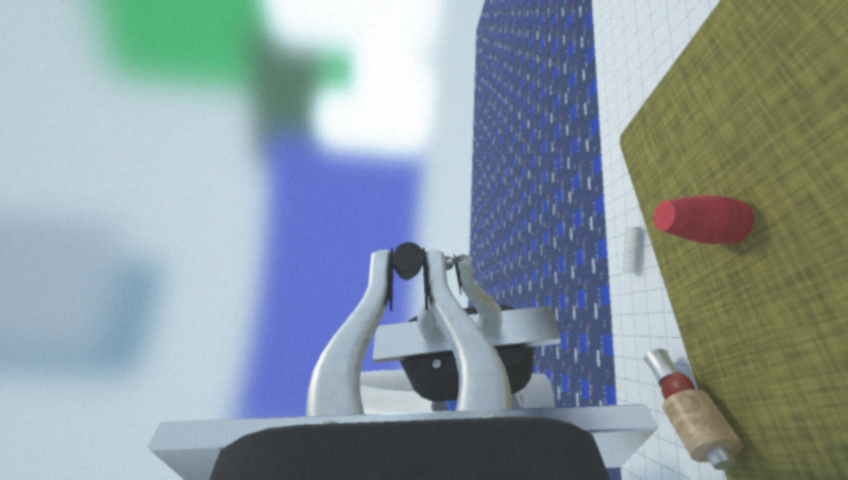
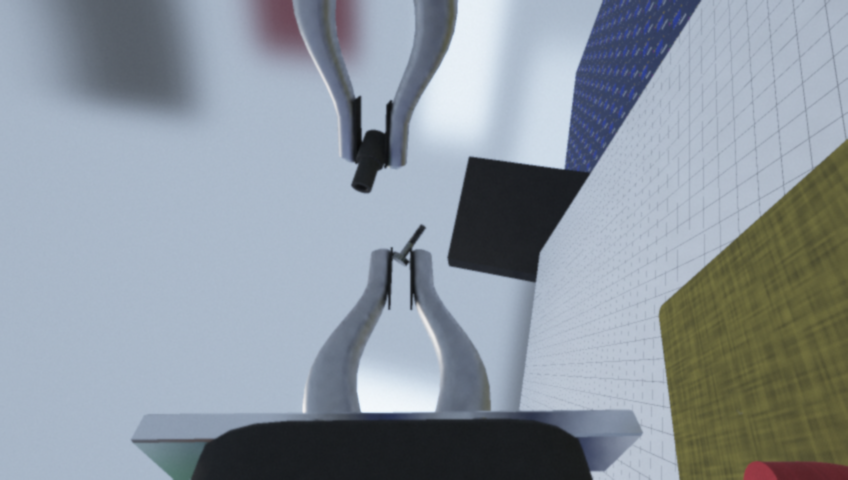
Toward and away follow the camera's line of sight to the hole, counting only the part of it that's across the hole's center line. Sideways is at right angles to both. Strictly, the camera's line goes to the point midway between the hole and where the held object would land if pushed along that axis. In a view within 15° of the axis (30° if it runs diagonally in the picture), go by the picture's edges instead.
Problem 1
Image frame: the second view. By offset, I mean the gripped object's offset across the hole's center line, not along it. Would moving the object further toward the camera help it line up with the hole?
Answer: Yes
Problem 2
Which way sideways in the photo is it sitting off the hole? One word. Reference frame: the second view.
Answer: right
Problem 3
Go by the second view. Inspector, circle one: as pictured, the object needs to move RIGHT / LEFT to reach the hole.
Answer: Left
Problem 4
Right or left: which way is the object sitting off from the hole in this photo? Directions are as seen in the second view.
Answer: right
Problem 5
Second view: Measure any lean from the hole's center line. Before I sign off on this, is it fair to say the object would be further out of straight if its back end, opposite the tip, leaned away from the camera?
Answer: Yes
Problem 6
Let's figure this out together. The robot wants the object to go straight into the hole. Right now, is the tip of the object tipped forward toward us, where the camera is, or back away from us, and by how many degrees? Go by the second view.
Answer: Forward toward us, 7 degrees.
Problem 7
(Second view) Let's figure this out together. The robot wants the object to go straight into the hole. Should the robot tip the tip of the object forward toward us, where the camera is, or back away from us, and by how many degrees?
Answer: Back away from us, 7 degrees.
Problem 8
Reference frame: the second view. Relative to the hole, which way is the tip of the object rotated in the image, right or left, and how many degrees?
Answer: Right, 19 degrees
